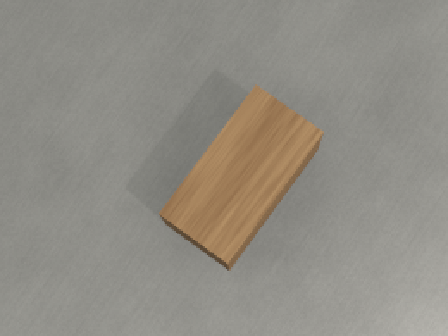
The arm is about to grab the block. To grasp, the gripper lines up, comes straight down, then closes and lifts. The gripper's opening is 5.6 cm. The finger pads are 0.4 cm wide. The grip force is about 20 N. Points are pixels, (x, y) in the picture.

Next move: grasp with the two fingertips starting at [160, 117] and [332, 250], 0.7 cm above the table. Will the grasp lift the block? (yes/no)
yes
